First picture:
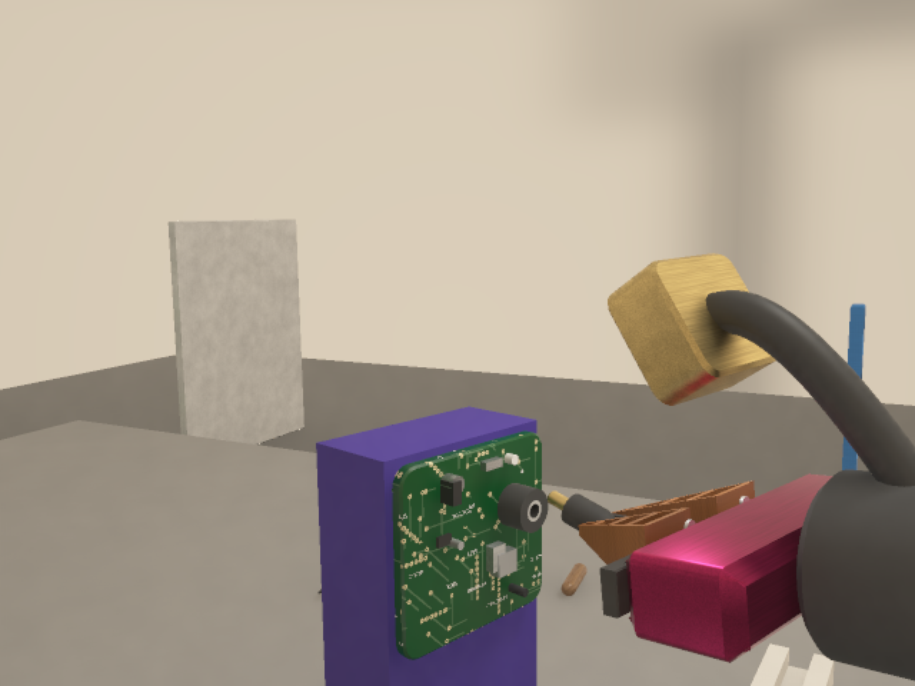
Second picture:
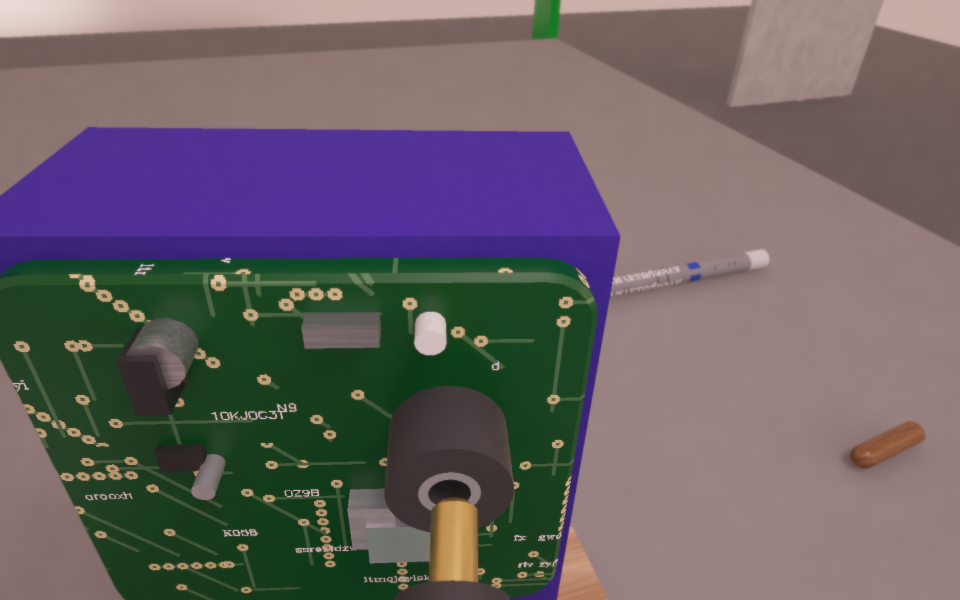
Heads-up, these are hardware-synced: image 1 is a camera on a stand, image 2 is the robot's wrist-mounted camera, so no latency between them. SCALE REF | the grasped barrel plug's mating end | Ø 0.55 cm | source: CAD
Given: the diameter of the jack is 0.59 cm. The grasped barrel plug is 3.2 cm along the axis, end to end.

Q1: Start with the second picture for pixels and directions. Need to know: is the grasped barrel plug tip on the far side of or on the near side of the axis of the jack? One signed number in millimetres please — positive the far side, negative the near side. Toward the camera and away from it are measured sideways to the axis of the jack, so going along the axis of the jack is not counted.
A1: -7.8
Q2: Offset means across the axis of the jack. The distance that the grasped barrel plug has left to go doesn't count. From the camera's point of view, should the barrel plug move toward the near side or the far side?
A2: Toward the far side.
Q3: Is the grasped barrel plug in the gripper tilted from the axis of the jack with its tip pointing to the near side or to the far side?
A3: Near side
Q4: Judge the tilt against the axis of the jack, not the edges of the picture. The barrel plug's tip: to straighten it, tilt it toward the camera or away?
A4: Away, by 12°.
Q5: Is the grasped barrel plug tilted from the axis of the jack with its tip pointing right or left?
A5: Right
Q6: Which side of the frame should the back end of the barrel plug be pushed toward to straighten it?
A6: Right
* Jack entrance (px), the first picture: [534, 510]
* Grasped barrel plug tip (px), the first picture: [550, 496]
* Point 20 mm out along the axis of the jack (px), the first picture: [574, 522]
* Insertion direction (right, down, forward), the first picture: [-0.71, -0.09, 0.70]
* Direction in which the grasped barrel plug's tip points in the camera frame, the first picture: [-0.67, -0.31, 0.68]
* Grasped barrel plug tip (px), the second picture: [454, 504]
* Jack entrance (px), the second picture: [449, 493]
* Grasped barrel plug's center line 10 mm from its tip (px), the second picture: [452, 591]
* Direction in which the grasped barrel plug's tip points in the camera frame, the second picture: [-0.01, -0.73, 0.68]
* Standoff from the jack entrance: 8.0 mm
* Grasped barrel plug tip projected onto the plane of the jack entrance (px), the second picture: [453, 454]
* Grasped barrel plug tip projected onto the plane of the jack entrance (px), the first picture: [535, 491]
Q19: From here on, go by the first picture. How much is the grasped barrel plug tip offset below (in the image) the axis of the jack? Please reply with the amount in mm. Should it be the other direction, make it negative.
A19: -7.3
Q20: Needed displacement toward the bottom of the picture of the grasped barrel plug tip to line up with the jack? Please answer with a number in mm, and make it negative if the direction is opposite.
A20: +7.3
